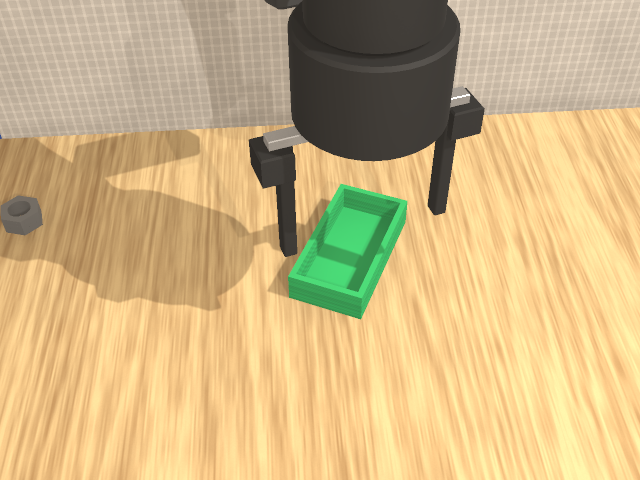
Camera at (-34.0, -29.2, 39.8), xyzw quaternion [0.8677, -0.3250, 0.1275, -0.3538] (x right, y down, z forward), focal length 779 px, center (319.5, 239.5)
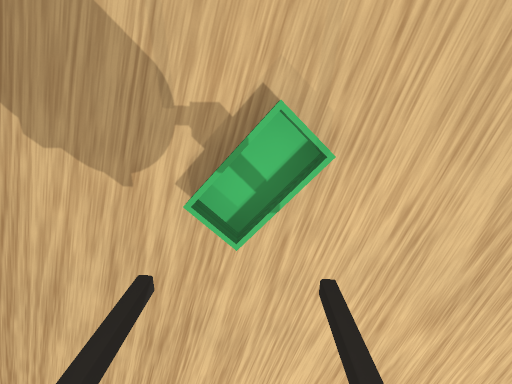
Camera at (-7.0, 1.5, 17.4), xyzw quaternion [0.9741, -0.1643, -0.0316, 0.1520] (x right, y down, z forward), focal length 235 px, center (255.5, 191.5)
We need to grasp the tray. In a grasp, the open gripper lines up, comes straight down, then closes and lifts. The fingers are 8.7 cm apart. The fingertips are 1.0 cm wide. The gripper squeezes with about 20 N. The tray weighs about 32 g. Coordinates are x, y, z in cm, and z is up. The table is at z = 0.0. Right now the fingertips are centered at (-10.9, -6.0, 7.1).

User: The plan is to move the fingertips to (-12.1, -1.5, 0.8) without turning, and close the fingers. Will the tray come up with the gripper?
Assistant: Yes.
